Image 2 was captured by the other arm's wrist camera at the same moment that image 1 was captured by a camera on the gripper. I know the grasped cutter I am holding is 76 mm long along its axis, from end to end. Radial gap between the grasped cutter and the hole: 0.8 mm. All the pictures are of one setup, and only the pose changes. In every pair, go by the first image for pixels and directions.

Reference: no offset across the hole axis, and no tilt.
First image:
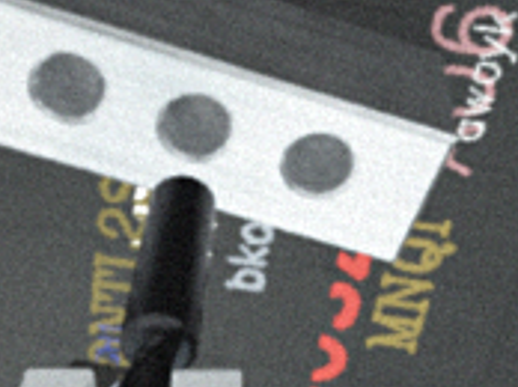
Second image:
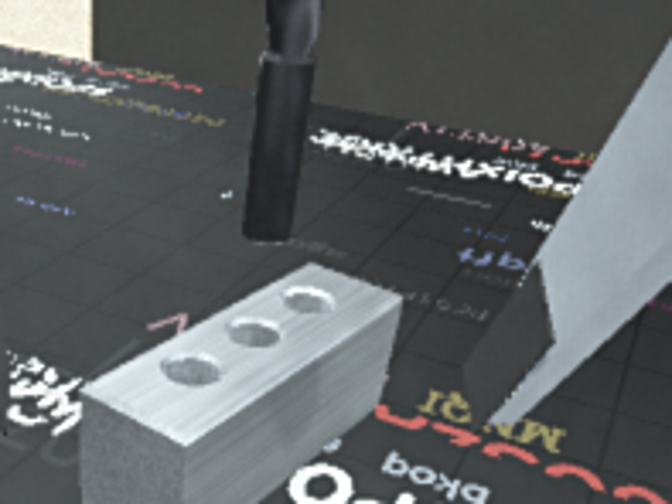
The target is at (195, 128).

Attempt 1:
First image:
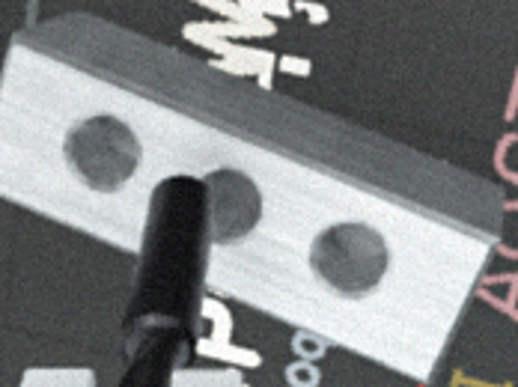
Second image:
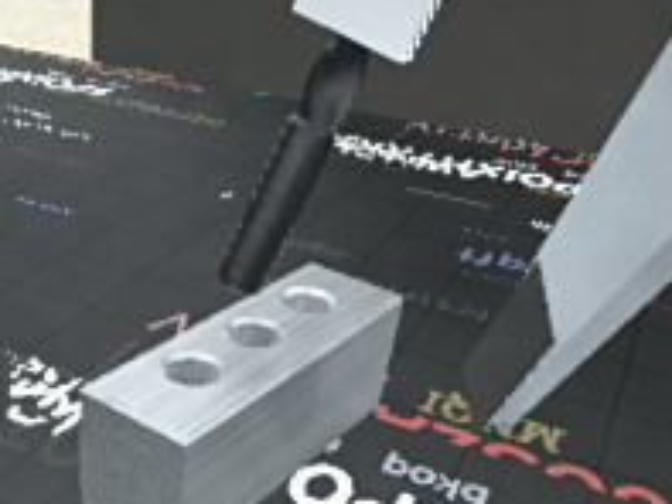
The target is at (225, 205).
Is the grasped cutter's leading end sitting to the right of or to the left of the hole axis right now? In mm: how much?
3.4 mm left
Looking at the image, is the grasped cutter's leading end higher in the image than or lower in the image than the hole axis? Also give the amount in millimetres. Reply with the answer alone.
3.8 mm higher
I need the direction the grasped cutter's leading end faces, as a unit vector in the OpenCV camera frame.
[0.05, -0.57, 0.82]

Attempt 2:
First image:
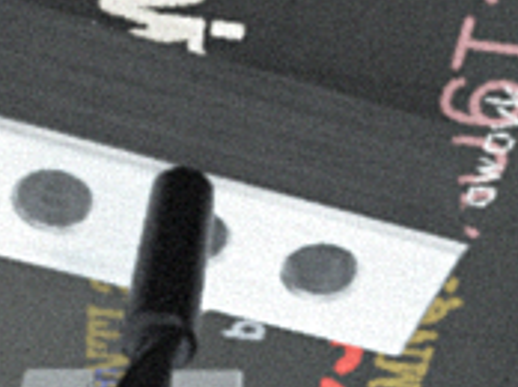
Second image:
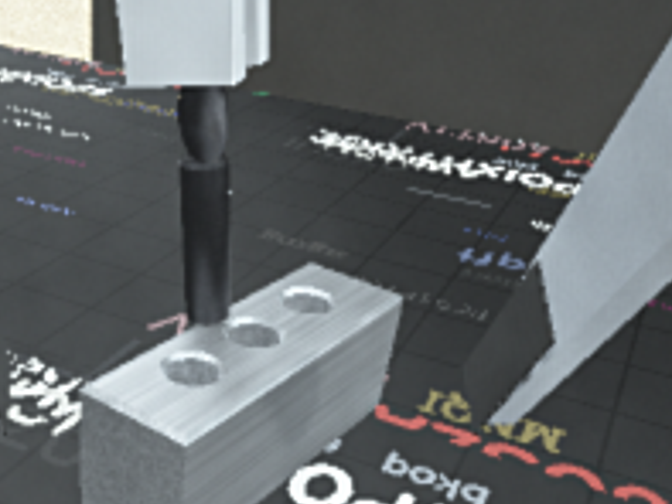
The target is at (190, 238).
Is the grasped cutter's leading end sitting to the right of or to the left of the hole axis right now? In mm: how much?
1.9 mm left
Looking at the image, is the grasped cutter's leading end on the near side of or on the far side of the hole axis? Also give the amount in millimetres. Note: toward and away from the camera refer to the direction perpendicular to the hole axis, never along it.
10.2 mm to the near side
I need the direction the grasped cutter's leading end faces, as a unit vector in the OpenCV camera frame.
[0.05, -0.59, 0.80]

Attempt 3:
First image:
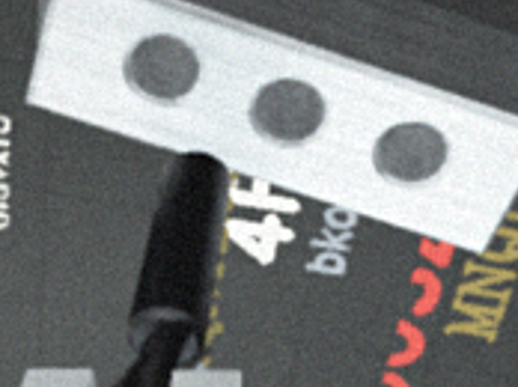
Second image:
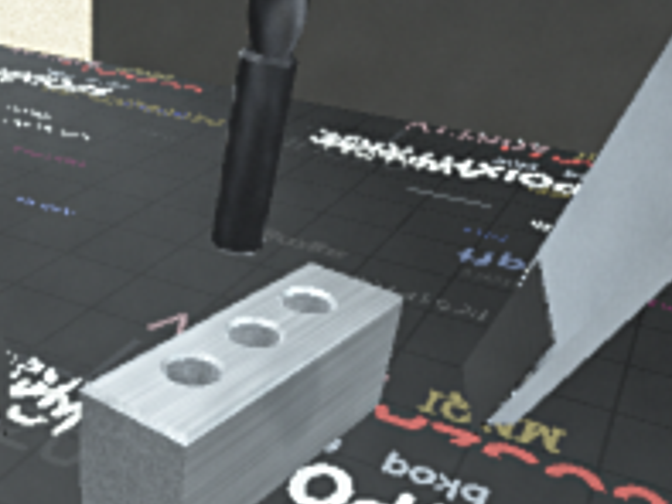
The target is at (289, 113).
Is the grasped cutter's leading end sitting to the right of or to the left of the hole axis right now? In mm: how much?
11.6 mm left
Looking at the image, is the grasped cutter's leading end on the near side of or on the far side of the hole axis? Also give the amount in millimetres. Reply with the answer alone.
0.7 mm to the near side
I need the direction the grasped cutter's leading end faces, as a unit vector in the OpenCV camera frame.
[0.09, -0.64, 0.76]
